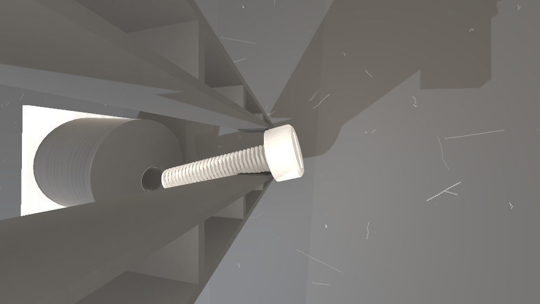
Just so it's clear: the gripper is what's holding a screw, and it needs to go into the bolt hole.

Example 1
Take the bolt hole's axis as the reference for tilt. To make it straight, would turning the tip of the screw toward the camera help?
No
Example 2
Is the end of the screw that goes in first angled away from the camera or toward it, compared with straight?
toward
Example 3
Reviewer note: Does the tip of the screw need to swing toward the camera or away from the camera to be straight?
The tip needs to swing 2° away from the camera.
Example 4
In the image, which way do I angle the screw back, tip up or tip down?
Tip up
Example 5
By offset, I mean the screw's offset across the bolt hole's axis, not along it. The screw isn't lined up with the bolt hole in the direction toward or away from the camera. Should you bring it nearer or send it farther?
Farther
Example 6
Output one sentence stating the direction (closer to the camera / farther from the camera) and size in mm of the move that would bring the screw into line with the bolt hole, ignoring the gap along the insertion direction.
Move it 1.4 mm farther from the camera.
